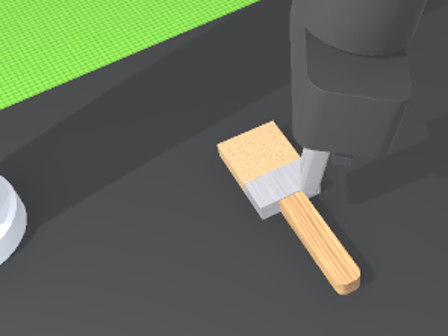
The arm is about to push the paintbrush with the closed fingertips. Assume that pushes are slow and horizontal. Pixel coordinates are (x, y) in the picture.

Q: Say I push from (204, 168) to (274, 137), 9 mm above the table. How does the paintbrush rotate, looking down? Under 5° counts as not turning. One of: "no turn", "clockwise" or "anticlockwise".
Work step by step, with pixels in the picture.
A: In the picture, it goes mostly right.
The center of mass is at (286, 193).
The push's line passes above the center of mass.
Pushing right, above the center of mass, turns it clockwise.
Answer: clockwise
